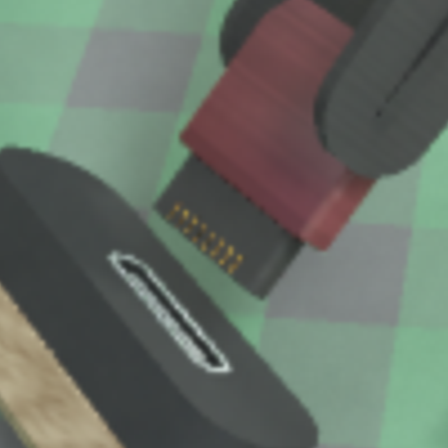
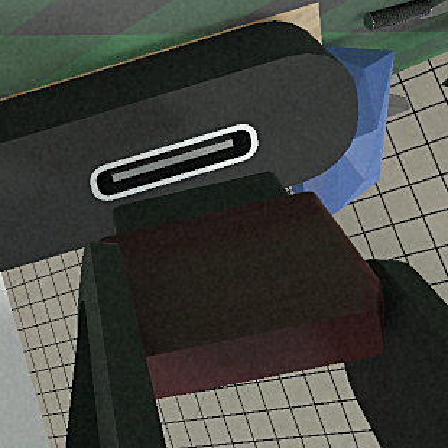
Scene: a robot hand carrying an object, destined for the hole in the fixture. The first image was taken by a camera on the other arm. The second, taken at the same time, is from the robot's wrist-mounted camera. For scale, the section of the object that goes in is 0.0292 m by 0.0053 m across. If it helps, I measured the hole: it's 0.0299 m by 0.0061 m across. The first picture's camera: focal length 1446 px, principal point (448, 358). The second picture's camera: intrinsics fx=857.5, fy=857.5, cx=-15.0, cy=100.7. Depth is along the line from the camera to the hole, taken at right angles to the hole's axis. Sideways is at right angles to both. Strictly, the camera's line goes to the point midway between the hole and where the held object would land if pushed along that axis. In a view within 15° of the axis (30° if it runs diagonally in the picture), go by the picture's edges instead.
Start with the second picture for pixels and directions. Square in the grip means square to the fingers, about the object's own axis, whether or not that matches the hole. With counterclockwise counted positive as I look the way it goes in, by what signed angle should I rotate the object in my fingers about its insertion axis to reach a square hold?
-18°
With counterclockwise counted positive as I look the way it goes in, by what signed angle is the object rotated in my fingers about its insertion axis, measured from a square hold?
18°
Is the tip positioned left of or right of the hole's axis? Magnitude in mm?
0 mm
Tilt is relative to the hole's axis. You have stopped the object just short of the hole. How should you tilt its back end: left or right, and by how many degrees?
Right, 3°
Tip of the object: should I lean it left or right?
Left.
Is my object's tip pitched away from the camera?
Yes.
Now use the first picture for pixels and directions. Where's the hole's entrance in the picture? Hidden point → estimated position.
(168, 311)
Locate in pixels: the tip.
(206, 252)
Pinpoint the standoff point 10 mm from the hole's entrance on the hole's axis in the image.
(198, 265)
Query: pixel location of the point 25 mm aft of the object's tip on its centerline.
(294, 131)
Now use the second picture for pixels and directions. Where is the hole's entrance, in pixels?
(173, 162)
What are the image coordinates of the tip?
(194, 201)
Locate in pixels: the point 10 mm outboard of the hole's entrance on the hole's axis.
(191, 193)
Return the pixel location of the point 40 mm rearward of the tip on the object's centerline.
(251, 337)
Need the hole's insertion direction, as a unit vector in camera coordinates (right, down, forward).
[-0.11, -0.49, 0.87]
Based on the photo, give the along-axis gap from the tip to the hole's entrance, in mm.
12 mm
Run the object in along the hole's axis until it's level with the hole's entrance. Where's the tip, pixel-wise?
(172, 162)
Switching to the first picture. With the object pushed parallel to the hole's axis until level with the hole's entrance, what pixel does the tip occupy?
(169, 311)
